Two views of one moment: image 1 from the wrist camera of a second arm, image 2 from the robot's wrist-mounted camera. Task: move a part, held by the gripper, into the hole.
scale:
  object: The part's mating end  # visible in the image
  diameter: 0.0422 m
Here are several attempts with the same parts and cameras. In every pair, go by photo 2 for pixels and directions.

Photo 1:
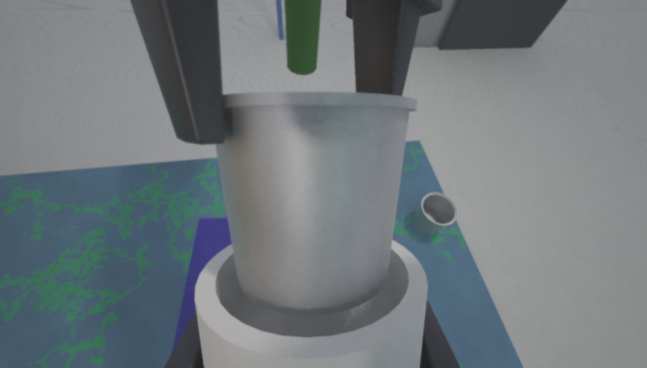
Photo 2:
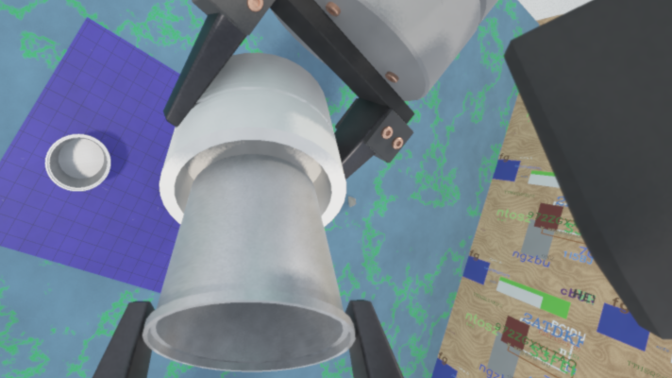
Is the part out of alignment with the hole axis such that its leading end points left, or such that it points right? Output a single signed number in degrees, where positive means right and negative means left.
0
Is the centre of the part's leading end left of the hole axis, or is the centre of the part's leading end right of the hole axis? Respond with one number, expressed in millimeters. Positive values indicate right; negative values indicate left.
0.0
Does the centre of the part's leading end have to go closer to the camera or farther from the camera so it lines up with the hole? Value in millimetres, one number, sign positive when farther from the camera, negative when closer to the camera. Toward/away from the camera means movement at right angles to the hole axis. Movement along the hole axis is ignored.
0.0
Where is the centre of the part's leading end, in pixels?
[253, 198]
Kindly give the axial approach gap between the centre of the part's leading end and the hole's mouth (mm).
0.2 mm

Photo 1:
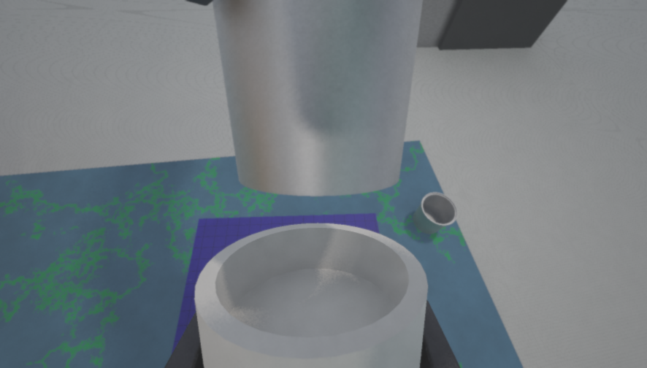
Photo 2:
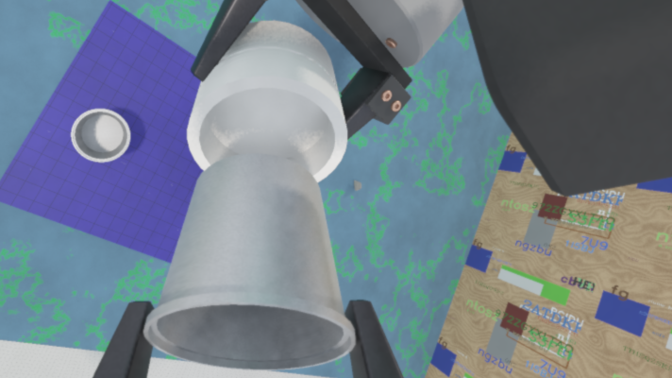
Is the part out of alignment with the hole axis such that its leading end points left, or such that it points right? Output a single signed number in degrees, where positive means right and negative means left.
0
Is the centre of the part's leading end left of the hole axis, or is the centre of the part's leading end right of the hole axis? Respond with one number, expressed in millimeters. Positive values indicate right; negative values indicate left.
-2.5
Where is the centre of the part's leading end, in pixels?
[257, 197]
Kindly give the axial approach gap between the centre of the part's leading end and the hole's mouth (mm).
26.1 mm

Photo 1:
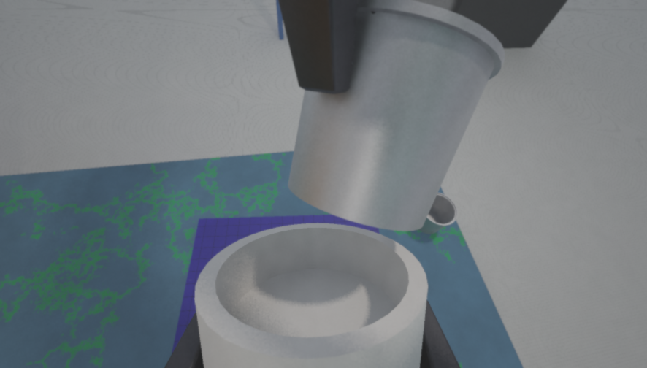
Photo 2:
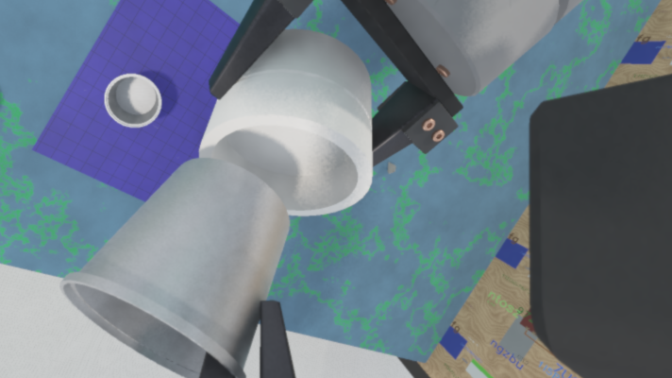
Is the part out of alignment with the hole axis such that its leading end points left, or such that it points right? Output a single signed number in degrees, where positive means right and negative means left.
+13
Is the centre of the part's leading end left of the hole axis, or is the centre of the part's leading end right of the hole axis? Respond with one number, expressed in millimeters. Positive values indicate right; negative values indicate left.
-15.4
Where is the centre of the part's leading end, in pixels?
[230, 206]
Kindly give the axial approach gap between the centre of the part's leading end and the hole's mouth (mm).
16.7 mm

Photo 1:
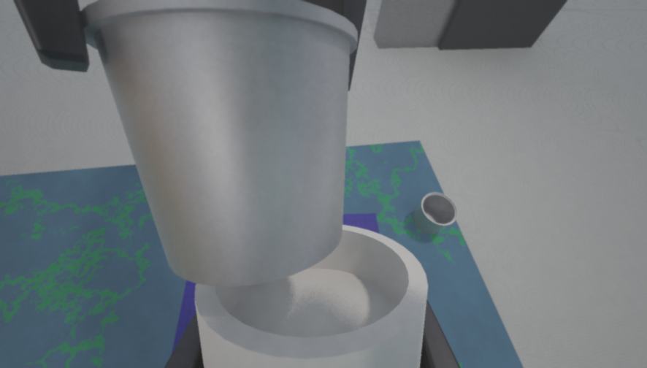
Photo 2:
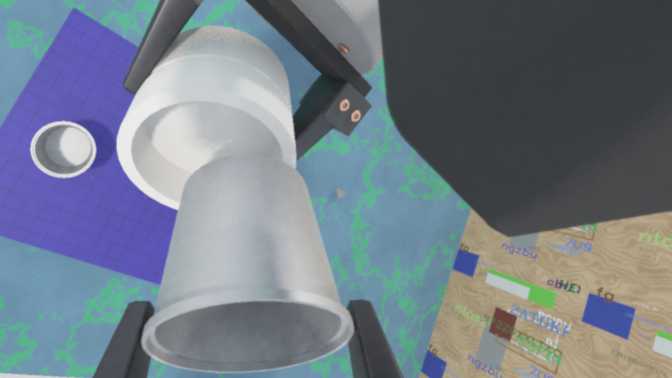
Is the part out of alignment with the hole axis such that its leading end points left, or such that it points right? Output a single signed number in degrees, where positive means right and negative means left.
-3
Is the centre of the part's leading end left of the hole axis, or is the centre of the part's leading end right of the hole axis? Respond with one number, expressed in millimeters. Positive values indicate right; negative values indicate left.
+14.0
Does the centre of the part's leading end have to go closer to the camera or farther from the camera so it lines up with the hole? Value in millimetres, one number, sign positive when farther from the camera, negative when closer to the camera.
-3.2
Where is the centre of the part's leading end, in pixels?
[245, 199]
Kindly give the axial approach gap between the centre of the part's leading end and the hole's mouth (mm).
12.0 mm

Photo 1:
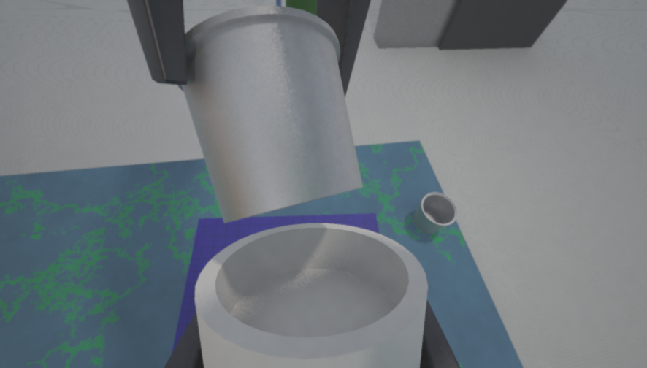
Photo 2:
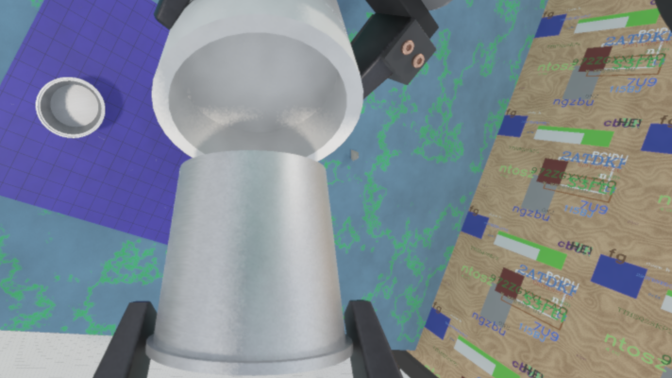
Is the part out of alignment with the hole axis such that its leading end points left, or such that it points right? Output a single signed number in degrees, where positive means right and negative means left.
0
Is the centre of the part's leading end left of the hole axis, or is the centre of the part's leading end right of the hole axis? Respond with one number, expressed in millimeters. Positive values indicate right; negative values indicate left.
-1.1
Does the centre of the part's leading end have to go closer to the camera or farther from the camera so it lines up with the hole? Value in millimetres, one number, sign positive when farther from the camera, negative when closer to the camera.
-9.6
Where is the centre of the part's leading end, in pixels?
[253, 173]
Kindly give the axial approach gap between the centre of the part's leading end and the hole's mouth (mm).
15.5 mm
